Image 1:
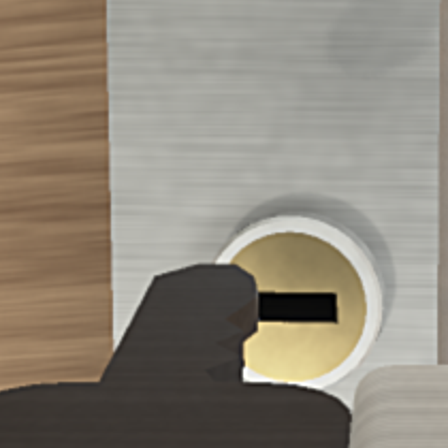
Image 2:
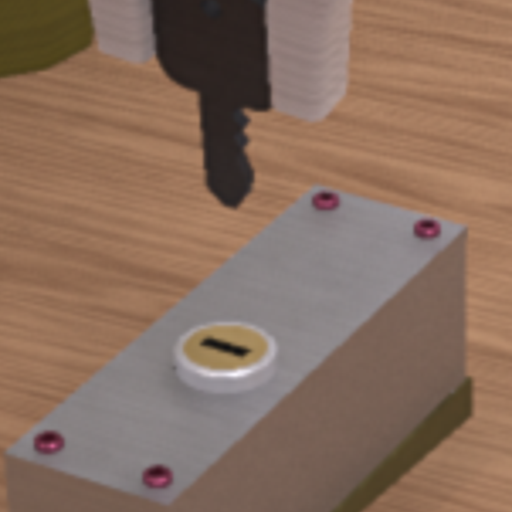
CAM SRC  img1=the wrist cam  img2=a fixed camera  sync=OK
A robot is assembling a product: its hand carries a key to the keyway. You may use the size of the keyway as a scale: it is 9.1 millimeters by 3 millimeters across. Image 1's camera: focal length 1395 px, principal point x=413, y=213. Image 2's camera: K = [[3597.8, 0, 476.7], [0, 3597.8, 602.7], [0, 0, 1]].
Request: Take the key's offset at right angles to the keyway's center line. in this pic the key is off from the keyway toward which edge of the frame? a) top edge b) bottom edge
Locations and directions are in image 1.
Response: a

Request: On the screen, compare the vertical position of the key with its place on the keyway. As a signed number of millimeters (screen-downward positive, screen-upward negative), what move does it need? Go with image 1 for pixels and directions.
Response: +7.1 mm

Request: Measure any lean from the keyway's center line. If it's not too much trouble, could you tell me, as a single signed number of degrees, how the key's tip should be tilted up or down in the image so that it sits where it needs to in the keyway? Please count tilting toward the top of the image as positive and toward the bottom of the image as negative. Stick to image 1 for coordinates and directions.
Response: -10°

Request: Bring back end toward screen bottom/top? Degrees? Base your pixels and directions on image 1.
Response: Toward screen top, 10°

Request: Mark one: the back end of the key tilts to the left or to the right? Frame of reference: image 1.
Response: right

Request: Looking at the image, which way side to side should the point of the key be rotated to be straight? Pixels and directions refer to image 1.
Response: Right

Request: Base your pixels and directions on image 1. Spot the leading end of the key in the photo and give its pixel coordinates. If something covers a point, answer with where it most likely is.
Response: x=218, y=279

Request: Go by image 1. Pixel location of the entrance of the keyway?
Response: x=290, y=307

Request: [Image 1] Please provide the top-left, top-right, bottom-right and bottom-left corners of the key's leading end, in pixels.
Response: x=200, y=262, x=234, y=262, x=235, y=295, x=202, y=295

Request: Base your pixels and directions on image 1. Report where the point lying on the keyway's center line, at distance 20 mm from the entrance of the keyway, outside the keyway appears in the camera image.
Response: x=253, y=353

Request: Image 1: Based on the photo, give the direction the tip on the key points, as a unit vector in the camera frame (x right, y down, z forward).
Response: [0.00, -0.29, 0.96]

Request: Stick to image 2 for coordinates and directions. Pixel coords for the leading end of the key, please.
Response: x=232, y=203

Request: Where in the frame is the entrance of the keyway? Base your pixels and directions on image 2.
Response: x=225, y=347

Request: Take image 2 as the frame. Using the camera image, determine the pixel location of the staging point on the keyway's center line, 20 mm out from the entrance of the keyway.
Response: x=221, y=248

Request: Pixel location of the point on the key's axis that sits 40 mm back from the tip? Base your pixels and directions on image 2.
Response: x=218, y=16

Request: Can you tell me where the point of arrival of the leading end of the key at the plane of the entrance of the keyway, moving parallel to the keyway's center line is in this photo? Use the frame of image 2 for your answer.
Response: x=237, y=326

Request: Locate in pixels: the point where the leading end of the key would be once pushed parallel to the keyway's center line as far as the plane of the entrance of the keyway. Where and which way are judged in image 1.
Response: x=271, y=235

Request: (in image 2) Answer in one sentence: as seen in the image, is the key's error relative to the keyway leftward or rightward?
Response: Its error is rightward.

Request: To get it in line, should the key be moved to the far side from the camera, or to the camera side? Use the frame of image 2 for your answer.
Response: To the camera side, 7.0 mm.

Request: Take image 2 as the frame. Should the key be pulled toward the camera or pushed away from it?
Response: pulled

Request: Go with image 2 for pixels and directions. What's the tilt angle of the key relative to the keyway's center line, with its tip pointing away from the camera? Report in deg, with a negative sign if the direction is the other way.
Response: 10

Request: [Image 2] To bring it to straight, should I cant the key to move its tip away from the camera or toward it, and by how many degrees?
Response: Tip toward the camera, 10°
